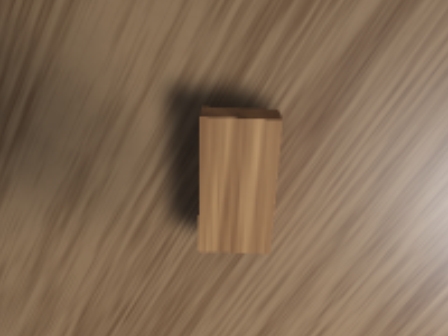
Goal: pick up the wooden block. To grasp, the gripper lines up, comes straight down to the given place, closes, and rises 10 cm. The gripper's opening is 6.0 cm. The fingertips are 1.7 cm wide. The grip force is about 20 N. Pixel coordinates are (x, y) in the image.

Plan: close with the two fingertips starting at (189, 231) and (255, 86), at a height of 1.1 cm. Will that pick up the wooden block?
No.
